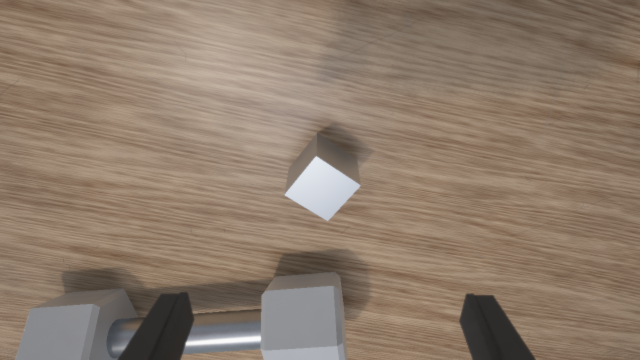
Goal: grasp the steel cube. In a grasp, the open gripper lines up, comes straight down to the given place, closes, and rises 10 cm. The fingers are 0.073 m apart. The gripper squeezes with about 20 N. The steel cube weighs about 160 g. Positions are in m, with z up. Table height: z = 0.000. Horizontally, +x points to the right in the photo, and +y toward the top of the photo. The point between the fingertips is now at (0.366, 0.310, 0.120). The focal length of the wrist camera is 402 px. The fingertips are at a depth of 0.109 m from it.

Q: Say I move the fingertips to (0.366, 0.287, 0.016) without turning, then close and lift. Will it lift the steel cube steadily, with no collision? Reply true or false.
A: true

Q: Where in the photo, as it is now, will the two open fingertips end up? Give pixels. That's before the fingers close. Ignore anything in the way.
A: (256, 179) and (396, 179)

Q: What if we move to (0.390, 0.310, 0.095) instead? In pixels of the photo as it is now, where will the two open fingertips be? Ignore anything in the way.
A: (286, 244) and (512, 245)

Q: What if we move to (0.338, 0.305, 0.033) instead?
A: (186, 163) and (343, 163)

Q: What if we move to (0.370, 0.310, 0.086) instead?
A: (231, 227) and (444, 228)
